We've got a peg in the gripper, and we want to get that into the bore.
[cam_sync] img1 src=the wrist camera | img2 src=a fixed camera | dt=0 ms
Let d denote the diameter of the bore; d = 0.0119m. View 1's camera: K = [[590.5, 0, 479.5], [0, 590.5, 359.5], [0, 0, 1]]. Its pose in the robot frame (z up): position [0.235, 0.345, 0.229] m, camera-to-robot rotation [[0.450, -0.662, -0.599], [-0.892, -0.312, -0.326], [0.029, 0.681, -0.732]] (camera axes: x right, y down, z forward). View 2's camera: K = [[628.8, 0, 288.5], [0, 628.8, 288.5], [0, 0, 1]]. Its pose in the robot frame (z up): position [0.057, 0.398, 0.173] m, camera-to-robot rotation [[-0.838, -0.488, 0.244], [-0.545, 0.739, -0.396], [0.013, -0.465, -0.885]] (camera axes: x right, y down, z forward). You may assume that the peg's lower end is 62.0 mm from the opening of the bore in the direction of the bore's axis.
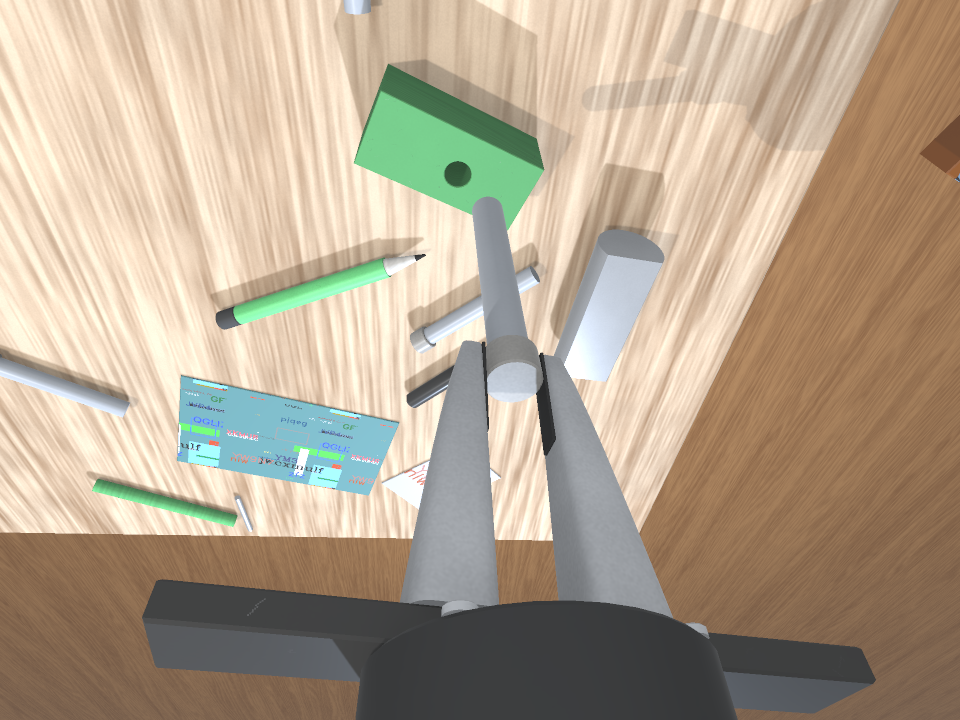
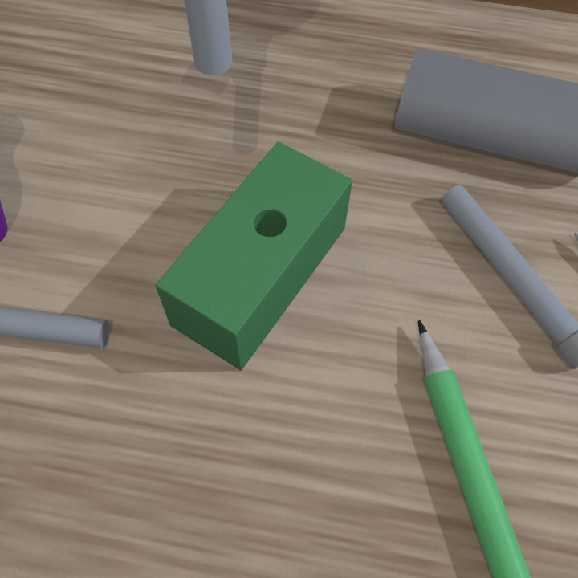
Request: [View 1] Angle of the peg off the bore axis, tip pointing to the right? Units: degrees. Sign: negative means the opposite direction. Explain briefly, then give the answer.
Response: Tip at (487, 210)
50 mm back along its center line: (500, 295)
If it were straight, that would be at (494, 299)
The difference has a component of 6.2 px to the right
At about 3.56 px/mm, that's 6.2 / 3.56 = 1.7 mm
Its tail end leans asin(1.7 / 50) = 2° that way, so its tip points to the left
=> -2
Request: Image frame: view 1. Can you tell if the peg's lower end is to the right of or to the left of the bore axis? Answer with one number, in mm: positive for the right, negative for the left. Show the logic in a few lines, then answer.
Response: Tip at (487, 210), bore at (457, 174)
Gap along the axis ≈ 62.0 mm
Pushed straight in, it lands at (481, 137)
Its miss has a component of 25.3 px to the right
Scale that way ≈ 2.33 px/mm
Offset = 25.3 / 2.33 = 10.9 mm
=> 10.9
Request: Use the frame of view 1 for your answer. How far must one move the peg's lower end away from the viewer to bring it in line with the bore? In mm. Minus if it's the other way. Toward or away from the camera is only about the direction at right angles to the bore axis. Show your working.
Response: View 1: tip at (487, 210), bore at (457, 174)
View 2: tip at (213, 62), bore at (269, 222)
Let g be the gap along the axis, d the offset away from view 1's camera, and s the offset to the right in view 1
s ≈ 10.9 mm
In view 1 it looks 11.9 mm out along the axis: 0.43 g + 0.9 d - 0.04 s = 11.9
In view 2 it looks 45.0 mm out along the axis: 0.56 g - 0.1 d + 0.83 s = 45.0
Solving: g = 61.4 mm, d = -15.6 mm
=> 15.6
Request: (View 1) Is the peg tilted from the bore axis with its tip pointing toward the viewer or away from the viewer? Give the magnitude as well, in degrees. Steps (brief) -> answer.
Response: If it were straight, the peg would be seen about 29° from end-on
It's seen about 28° from end-on
Its tail end leans 29 - 28 = 1° toward the viewer, so its tip points away from the viewer
=> away, 1°
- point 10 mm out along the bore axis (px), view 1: (457, 185)
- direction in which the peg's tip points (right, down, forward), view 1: [-0.06, -0.66, 0.74]
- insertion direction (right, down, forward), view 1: [-0.03, -0.68, 0.73]
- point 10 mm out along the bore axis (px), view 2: (269, 206)
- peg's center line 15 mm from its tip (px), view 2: (207, 15)
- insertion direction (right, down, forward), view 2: [-0.01, 0.46, 0.89]
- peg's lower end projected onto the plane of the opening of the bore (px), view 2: (229, 194)
